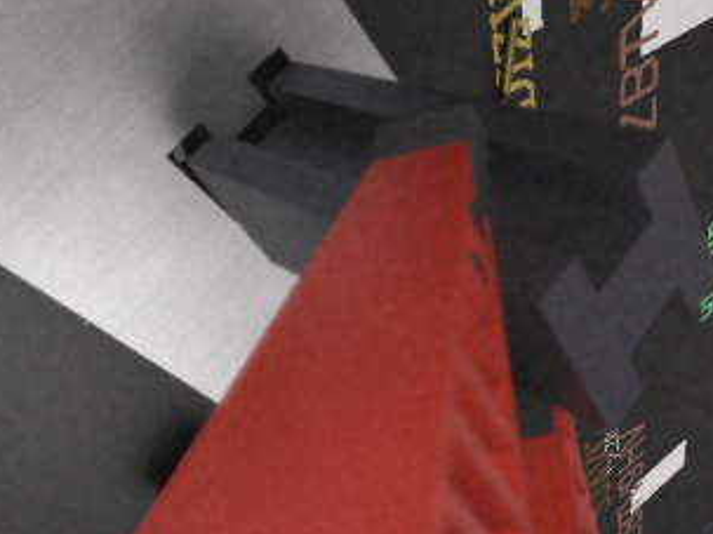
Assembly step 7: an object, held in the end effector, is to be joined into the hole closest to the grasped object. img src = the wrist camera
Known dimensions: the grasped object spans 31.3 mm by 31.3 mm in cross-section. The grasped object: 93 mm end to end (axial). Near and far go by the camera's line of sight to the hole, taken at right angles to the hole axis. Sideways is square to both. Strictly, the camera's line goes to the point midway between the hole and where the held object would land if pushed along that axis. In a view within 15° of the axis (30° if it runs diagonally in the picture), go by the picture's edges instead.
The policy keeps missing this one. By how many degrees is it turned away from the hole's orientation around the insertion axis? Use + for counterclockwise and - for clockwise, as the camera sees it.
-6.7°
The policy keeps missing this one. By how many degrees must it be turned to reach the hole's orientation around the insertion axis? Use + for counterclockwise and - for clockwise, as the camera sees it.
6.7°
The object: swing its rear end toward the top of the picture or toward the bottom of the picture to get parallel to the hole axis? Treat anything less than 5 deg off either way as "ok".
down
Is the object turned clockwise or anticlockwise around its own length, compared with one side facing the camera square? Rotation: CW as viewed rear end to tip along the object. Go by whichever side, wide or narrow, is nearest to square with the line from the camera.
clockwise
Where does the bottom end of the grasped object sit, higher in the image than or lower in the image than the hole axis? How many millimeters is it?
lower, 1 mm
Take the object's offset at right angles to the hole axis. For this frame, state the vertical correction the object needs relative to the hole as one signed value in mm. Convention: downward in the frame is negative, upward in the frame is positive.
+1 mm
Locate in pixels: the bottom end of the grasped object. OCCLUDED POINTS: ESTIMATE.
(281, 163)
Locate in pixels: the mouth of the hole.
(267, 147)
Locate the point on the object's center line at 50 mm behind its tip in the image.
(435, 217)
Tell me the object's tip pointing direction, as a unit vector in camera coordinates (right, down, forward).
[-0.69, -0.22, 0.69]
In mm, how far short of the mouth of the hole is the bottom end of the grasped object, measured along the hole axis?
6 mm
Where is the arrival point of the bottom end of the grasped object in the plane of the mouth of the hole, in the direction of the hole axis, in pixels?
(267, 152)
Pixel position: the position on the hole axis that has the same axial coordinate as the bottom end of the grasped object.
(282, 158)
